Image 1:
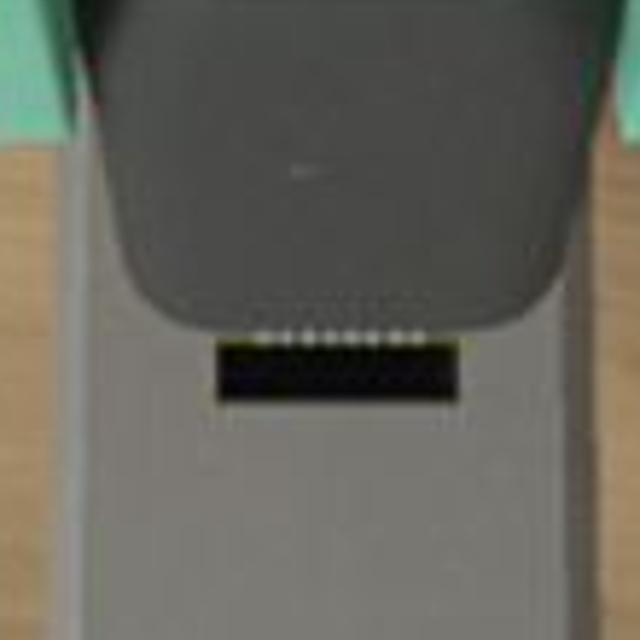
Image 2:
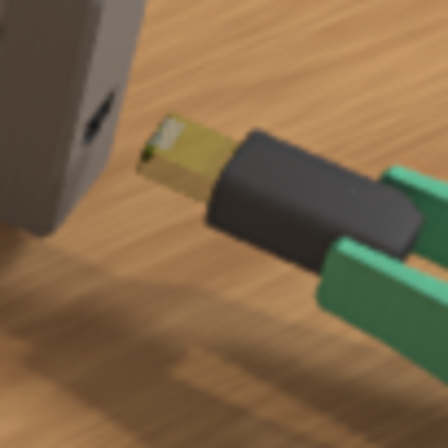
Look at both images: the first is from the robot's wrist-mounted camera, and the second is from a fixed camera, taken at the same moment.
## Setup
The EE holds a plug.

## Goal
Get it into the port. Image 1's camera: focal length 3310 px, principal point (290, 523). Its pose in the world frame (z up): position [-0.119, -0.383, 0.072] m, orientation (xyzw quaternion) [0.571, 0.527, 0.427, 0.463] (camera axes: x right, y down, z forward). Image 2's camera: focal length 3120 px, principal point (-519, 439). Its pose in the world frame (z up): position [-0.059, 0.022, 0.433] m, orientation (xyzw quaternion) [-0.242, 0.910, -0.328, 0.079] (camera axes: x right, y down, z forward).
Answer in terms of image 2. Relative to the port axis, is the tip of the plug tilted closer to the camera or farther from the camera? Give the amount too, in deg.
0°
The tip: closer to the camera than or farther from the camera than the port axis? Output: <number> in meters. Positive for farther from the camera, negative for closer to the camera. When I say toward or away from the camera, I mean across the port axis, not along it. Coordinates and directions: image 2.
-0.0001
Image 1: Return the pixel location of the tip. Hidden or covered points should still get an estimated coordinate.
(340, 275)
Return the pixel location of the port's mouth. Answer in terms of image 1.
(337, 335)
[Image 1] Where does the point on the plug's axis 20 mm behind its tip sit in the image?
(343, 136)
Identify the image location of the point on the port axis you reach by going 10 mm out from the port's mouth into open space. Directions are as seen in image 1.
(340, 279)
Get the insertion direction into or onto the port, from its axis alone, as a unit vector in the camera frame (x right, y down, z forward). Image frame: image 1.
[0.00, 0.21, 0.98]
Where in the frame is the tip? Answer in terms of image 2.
(153, 142)
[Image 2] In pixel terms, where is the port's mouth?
(98, 118)
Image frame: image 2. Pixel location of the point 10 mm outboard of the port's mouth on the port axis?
(147, 140)
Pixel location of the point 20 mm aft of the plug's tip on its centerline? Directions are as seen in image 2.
(253, 186)
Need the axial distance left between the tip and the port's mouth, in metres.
0.0111
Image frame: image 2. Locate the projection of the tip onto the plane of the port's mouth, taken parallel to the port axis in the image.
(98, 117)
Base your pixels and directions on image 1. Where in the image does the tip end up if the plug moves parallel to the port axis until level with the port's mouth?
(337, 338)
